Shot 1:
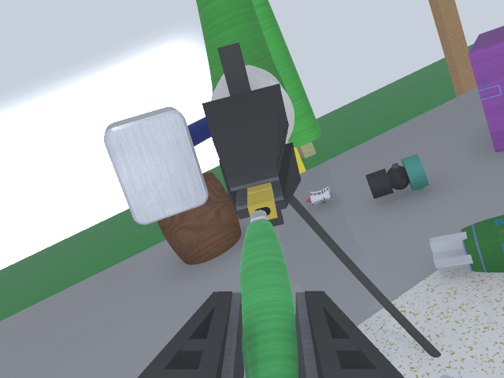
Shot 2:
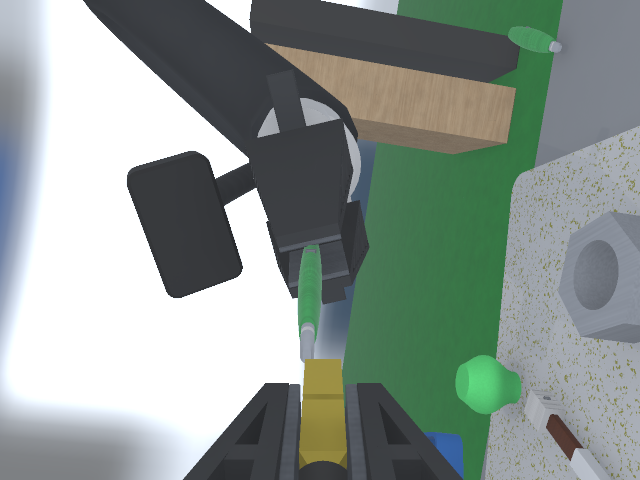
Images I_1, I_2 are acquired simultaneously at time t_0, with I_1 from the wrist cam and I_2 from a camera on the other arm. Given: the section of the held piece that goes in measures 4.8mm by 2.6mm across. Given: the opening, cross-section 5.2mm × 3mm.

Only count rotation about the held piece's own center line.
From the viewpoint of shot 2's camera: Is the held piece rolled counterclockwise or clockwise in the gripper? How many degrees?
12.9 degrees clockwise
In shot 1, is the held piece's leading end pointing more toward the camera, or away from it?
Away
